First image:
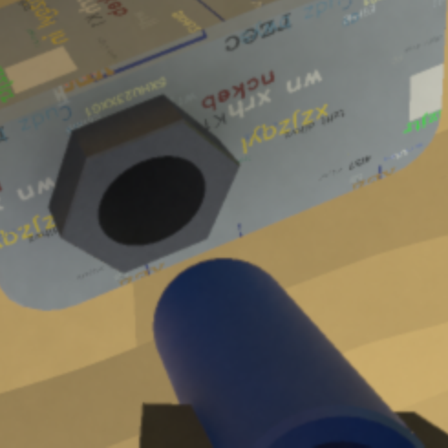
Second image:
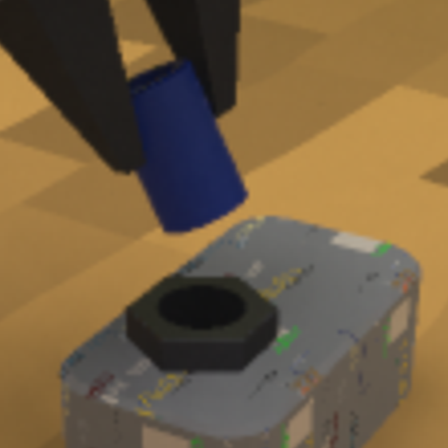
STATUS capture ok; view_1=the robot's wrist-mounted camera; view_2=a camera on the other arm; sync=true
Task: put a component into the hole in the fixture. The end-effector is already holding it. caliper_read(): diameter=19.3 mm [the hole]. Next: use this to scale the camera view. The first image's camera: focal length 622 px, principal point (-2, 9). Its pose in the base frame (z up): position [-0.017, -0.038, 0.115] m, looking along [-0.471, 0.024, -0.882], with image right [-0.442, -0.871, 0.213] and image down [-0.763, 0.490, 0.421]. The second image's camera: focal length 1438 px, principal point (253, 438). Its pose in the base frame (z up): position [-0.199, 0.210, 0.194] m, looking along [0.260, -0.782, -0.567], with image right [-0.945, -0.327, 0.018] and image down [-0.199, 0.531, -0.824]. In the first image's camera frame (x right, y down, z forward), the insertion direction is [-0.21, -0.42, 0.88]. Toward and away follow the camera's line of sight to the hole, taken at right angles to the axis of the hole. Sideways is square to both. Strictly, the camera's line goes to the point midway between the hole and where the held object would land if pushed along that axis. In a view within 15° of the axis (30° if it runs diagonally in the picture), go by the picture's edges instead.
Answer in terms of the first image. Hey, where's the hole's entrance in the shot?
(152, 202)

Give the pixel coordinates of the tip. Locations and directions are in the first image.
(222, 326)

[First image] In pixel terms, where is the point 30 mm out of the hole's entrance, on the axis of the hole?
(256, 369)

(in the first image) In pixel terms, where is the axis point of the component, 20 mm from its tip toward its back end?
(290, 434)

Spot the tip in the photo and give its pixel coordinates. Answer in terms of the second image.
(205, 212)

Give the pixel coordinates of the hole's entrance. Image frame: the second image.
(202, 306)

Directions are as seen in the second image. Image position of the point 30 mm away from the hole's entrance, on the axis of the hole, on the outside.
(201, 177)

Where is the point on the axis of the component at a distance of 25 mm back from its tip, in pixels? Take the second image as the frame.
(153, 100)

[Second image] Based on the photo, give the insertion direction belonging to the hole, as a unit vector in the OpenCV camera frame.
[-0.02, 0.82, 0.57]

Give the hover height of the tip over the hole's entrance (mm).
23 mm

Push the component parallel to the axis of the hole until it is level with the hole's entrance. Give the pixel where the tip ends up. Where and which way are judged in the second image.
(205, 309)

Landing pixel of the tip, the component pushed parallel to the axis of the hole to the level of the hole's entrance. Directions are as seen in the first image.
(151, 208)

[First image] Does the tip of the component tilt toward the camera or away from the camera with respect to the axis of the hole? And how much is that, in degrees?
Away, 26°

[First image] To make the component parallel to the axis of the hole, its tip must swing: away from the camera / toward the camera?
Toward

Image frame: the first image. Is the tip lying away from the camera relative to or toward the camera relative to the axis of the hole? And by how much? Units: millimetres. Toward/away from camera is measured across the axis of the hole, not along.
Away, 1 mm

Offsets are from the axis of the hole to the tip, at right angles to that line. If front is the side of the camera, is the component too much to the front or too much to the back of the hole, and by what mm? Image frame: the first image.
Too much to the back, 1 mm.
